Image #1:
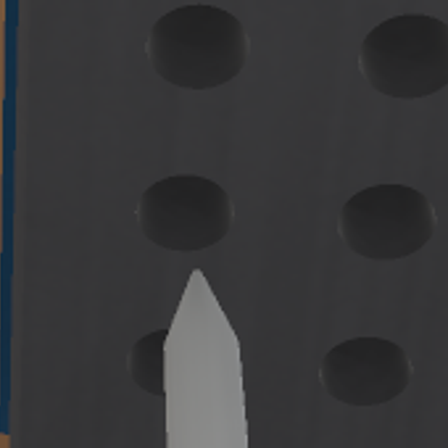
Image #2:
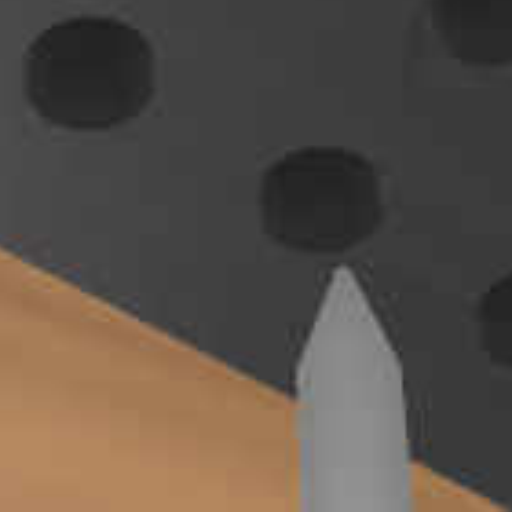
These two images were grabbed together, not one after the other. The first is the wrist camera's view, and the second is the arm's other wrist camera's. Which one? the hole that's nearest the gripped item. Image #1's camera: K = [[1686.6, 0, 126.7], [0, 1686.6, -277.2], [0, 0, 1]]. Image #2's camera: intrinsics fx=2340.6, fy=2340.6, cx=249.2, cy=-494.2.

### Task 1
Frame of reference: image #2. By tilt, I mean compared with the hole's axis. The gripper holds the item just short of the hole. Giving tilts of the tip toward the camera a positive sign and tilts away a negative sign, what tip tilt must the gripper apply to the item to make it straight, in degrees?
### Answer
+3°

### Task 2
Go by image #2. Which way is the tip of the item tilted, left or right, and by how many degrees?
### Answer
Right, 3 degrees

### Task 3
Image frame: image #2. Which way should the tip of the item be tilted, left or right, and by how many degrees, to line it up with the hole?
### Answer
Left, 3 degrees
